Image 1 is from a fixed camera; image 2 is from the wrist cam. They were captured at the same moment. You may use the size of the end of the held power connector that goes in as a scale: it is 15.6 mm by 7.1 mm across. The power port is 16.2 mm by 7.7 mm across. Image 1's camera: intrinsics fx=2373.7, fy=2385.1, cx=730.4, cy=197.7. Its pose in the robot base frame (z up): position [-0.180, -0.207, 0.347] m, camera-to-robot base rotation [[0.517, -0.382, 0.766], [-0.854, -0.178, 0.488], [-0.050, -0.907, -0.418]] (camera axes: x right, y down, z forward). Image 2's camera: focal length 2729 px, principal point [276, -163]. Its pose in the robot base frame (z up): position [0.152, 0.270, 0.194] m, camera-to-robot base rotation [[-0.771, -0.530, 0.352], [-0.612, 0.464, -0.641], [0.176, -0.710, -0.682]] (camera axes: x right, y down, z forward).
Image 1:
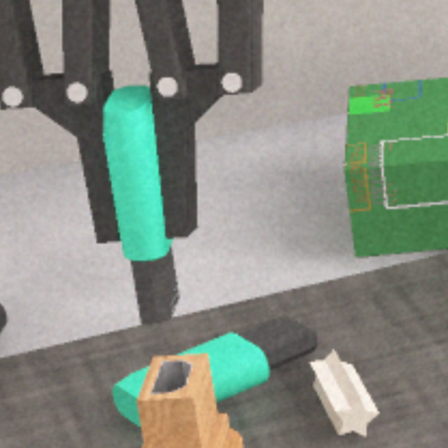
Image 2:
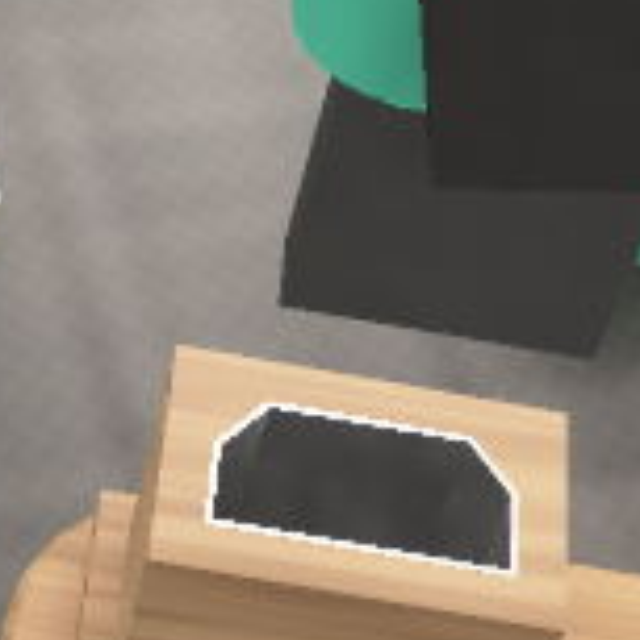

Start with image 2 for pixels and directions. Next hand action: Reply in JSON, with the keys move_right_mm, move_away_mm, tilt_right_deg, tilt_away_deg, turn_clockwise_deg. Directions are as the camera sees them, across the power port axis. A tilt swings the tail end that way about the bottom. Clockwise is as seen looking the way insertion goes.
{"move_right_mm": 0.1, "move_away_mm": 0.1, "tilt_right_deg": 1, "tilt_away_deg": 0, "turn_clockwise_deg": 0}

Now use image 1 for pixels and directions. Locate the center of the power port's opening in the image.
[172, 376]

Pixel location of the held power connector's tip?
[161, 309]

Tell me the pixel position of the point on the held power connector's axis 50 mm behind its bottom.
[130, 118]

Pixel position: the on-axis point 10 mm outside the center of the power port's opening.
[166, 340]

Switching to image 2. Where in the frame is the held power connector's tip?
[438, 278]

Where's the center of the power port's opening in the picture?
[365, 483]

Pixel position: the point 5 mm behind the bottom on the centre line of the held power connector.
[460, 216]

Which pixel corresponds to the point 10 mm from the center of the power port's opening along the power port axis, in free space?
[404, 378]

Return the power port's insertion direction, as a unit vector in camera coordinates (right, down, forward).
[-0.18, 0.71, 0.68]

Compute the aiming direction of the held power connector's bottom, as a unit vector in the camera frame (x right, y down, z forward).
[-0.17, 0.71, 0.68]

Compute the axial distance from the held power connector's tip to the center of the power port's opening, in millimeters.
19 mm

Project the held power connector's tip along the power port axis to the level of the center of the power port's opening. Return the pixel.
[363, 483]

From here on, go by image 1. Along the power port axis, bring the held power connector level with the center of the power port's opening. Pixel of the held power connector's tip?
[172, 376]
